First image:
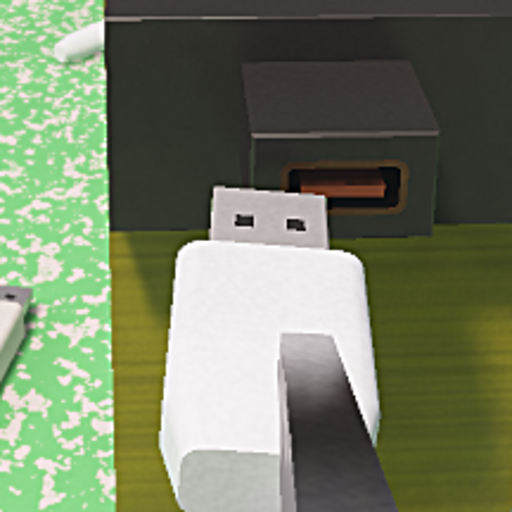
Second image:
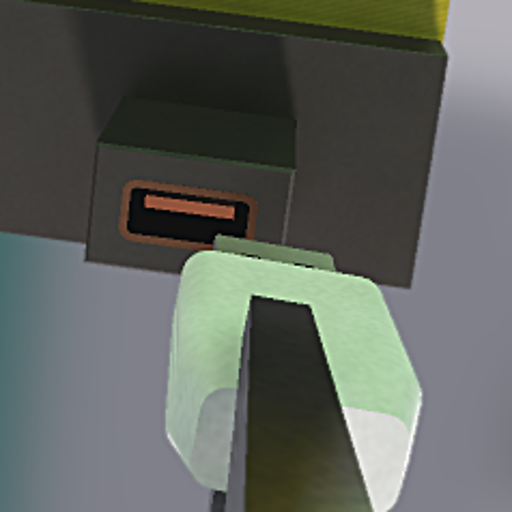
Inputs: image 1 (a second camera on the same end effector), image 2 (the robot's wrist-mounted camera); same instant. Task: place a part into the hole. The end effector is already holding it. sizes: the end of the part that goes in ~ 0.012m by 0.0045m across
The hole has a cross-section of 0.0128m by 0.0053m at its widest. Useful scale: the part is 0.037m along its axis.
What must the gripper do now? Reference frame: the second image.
Tilt the part's back end 4° left and 5° away from the camera, pivoting on its leading end. Roll it 4° counterclockwise, as seen from its back end. Shift the part 9.2 mm left and 1.1 mm toward the camera. Then guide it straight in.
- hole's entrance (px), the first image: [344, 188]
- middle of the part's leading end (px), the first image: [267, 207]
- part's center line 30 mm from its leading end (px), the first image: [269, 421]
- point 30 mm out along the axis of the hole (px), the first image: [390, 363]
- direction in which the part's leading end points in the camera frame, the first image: [0.01, -0.41, 0.91]
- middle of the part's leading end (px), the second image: [269, 264]
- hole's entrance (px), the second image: [187, 217]
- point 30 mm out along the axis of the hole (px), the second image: [150, 356]
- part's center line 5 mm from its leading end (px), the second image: [272, 282]
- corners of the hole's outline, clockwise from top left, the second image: [131, 186], [250, 202], [244, 249], [126, 232]
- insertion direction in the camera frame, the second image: [0.07, -0.18, 0.98]
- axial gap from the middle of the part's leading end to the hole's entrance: 5.9 mm
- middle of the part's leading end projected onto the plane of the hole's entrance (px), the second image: [271, 242]
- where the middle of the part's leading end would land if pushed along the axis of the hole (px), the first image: [263, 178]
